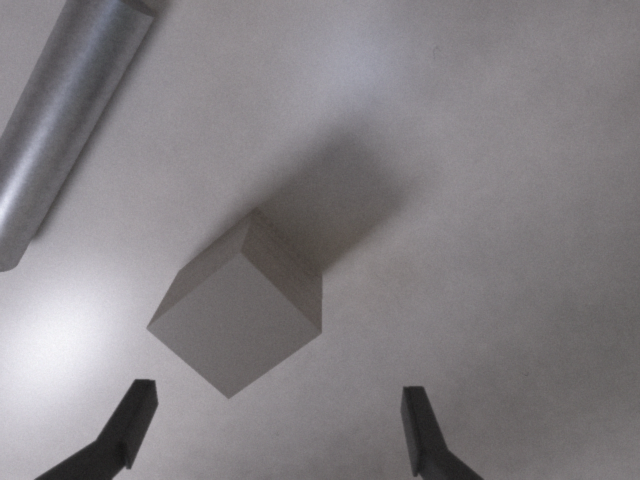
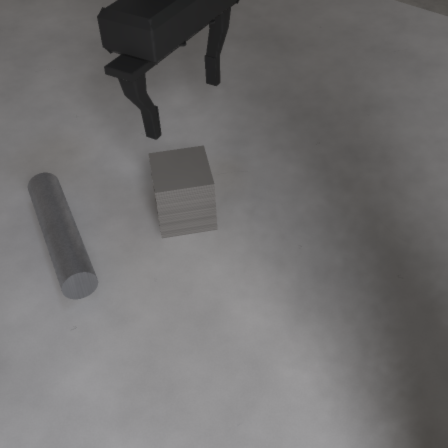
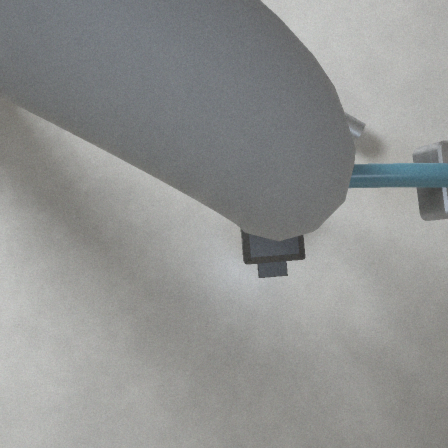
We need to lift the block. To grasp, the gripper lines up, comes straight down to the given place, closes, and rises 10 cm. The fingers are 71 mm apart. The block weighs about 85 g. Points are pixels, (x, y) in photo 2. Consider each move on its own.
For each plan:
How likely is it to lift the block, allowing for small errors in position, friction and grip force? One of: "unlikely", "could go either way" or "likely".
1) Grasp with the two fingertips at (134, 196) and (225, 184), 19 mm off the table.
likely
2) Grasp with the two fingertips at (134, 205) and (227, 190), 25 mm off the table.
likely
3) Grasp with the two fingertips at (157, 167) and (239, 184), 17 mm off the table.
unlikely
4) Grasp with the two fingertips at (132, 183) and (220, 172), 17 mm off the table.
could go either way
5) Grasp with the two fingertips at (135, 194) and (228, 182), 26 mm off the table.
likely
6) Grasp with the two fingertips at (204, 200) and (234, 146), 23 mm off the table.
unlikely
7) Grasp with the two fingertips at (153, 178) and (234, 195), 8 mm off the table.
unlikely
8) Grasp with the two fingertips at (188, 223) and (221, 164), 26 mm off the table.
unlikely
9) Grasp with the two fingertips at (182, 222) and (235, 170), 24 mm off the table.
unlikely
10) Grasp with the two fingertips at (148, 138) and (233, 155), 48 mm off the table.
unlikely
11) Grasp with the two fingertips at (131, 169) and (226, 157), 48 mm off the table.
unlikely
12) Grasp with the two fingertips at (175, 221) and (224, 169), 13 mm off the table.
unlikely
